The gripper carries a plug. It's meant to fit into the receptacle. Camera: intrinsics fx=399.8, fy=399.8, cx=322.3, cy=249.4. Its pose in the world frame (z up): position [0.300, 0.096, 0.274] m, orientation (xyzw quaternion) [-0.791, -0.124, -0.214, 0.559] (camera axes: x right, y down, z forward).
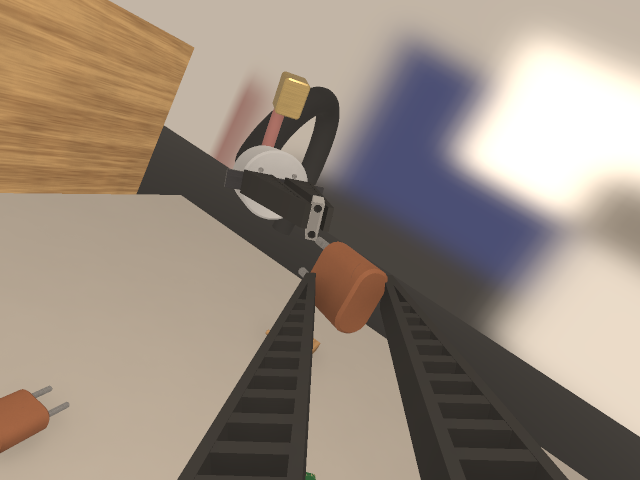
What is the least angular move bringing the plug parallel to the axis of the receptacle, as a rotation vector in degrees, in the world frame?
[8, 1, -27]

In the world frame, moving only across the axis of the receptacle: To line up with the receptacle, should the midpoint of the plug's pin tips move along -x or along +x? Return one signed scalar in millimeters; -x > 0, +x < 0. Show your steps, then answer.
Move right ≈ 3.3 mm, along [0.87, -0.01, 0.49]
Move farther from the camera ≈ 1.1 mm, along [0.49, 0.02, -0.87]
x: 3.3 × 0.87 + 1.1 × 0.49 = 3.4 mm
=> -3.4

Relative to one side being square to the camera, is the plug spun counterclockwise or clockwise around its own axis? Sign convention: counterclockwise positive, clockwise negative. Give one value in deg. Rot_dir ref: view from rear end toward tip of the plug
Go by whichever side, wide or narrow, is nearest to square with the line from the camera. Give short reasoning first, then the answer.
Across its tip, its midline runs from (299, 273) to (320, 236)
Square to the camera, that would run from (295, 271) to (324, 239)
So it's rolled about 17° counterclockwise
=> 17

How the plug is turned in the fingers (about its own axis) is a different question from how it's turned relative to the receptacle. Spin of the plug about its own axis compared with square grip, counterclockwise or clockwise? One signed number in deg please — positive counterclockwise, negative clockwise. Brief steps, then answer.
Across its tip, its midline runs from (299, 273) to (320, 236)
Square in the fingers, that would run from (309, 273) to (310, 235)
So it's rolled about 32° clockwise
=> -32

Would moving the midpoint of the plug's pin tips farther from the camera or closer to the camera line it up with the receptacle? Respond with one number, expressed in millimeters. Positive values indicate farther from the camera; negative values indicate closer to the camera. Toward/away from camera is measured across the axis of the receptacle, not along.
1.1

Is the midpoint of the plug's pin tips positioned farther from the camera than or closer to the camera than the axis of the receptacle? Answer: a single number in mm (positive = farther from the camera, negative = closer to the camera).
-1.1

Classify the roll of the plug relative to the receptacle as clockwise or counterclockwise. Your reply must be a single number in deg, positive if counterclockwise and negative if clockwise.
-18

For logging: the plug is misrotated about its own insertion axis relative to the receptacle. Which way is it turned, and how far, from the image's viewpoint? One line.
clockwise 18 degrees

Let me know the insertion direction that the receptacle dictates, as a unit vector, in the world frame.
[0.00, 1.00, 0.03]

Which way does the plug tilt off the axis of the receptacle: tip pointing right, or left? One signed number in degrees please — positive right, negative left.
-28

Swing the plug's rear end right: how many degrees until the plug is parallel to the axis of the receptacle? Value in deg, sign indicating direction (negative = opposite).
-28

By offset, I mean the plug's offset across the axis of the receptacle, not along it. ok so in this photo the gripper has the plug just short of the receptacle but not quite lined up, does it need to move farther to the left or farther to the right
farther to the right

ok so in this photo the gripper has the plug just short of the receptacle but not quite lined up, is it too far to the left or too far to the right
too far to the left

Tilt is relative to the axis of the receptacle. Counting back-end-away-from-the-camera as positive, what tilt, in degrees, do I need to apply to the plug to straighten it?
-7 degrees

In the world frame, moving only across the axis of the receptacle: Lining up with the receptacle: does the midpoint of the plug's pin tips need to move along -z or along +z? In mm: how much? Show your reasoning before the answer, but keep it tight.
Move right ≈ 3.3 mm, along [0.87, -0.01, 0.49]
Move farther from the camera ≈ 1.1 mm, along [0.49, 0.02, -0.87]
z: 3.3 × 0.49 + 1.1 × -0.87 = 0.7 mm
=> 0.7 mm +z

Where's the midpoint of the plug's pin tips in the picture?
(309, 255)

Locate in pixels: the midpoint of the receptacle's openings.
(314, 221)

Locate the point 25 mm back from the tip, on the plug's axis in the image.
(333, 276)

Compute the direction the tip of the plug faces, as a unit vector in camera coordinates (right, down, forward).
[-0.49, -0.41, 0.77]

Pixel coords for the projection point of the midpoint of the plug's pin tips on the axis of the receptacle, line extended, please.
(316, 257)

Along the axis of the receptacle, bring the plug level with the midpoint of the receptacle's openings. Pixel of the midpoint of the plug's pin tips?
(309, 220)
